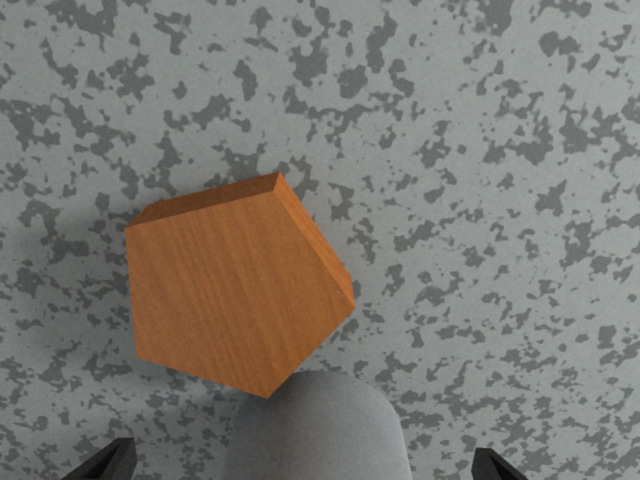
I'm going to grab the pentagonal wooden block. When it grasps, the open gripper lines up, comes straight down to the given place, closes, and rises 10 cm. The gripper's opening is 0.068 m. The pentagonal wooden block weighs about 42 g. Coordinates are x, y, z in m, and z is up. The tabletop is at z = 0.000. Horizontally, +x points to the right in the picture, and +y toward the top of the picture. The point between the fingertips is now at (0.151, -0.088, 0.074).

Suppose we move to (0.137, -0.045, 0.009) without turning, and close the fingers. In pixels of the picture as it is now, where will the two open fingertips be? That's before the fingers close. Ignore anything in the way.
(146, 162) and (379, 171)

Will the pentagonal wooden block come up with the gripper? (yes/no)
no
